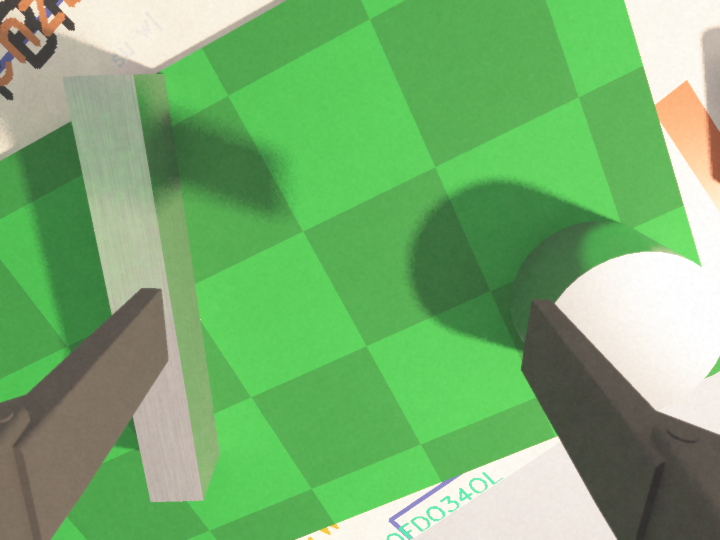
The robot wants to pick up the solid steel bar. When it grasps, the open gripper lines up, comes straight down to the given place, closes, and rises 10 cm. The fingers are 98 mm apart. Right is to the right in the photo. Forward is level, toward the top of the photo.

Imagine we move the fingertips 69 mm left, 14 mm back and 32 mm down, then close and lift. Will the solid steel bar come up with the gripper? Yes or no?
No
